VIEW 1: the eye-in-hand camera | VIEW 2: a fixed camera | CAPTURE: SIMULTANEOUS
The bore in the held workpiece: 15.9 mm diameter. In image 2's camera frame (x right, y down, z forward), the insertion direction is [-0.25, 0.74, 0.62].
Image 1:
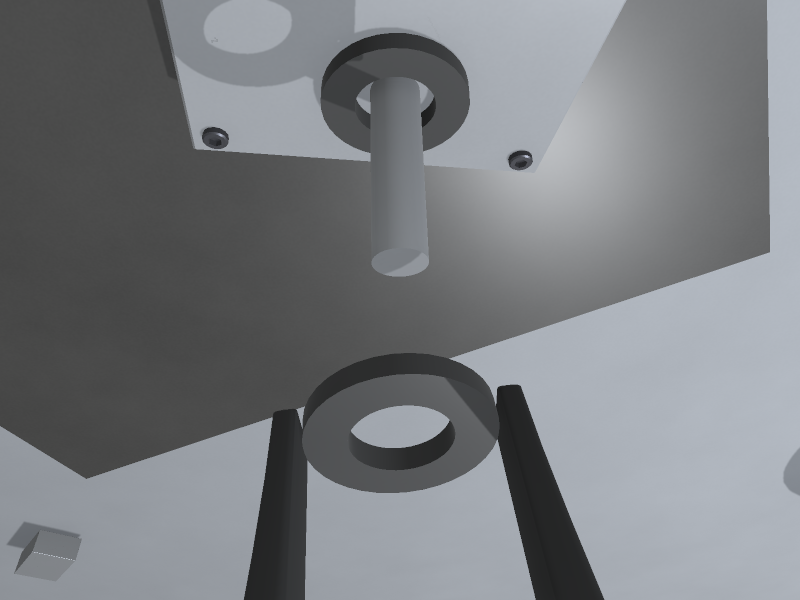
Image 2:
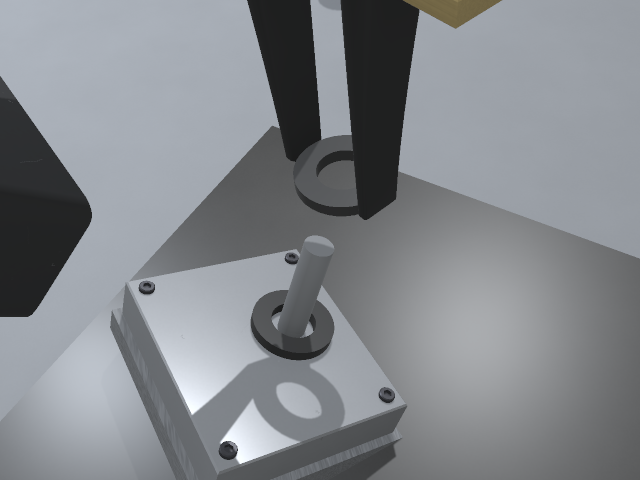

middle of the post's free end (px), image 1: [400, 262]
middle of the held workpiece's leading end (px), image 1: [399, 417]
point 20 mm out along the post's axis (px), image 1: [403, 374]
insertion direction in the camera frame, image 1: [-0.03, -0.90, 0.44]
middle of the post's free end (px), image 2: [319, 245]
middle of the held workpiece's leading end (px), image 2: [344, 179]
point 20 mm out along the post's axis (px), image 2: [336, 196]
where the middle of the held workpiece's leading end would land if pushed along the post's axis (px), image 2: [320, 247]
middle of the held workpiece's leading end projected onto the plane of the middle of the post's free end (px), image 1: [395, 263]
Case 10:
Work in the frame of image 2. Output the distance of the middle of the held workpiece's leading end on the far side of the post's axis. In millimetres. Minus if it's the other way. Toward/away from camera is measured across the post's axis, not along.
-1
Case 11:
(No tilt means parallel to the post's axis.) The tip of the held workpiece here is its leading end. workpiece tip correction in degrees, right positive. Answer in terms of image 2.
-16
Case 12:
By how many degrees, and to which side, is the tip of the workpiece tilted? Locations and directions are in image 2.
16° to the right
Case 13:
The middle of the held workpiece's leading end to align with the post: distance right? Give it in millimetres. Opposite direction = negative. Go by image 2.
-1
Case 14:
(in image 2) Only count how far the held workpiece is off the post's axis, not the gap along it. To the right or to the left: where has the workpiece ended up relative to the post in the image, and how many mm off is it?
To the right, 1 mm
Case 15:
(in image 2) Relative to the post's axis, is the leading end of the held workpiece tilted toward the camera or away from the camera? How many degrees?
away, 15°
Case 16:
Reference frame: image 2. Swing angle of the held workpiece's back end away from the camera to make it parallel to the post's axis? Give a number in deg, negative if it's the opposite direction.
15
